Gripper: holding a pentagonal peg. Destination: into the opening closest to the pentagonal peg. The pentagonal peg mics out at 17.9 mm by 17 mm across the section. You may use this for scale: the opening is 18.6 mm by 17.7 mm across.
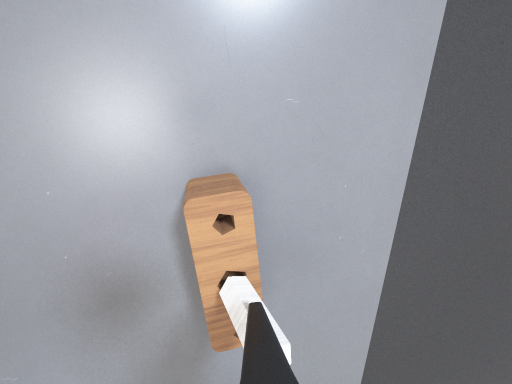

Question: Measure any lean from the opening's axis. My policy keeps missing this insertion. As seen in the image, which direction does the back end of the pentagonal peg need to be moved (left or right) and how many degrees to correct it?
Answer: Left, 10 degrees

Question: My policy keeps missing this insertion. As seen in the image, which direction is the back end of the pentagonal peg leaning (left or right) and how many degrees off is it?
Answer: Right, 10 degrees

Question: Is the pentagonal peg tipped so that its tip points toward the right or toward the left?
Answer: Its tip points toward the left.
